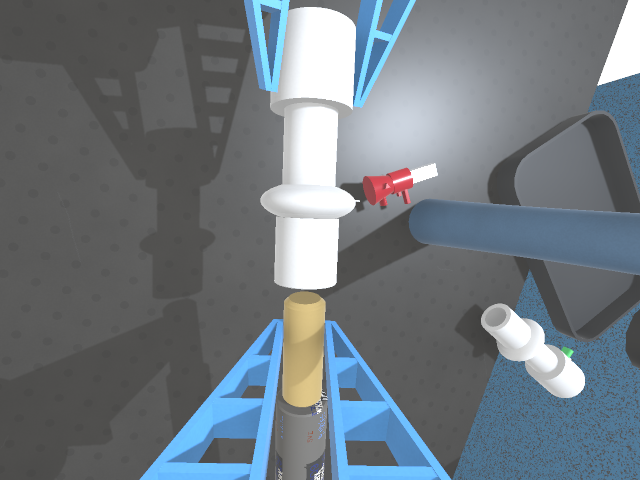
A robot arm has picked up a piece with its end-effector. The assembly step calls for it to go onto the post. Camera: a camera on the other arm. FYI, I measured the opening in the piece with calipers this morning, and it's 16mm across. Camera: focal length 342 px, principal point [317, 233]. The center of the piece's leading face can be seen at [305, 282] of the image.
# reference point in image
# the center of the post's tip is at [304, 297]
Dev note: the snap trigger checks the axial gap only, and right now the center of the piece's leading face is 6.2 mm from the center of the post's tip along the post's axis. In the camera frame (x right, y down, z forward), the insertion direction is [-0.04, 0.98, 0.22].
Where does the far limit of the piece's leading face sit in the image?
[305, 275]

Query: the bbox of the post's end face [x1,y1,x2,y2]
[289, 291, 320, 304]

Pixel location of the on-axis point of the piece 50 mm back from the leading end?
[310, 145]

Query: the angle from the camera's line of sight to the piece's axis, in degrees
77 degrees

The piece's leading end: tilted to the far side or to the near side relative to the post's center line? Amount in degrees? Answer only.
Near side, 8 degrees

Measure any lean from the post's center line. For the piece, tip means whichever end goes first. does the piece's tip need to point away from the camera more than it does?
yes

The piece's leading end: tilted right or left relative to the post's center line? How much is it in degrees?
0 degrees

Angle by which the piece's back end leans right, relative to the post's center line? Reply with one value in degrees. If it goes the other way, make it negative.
0
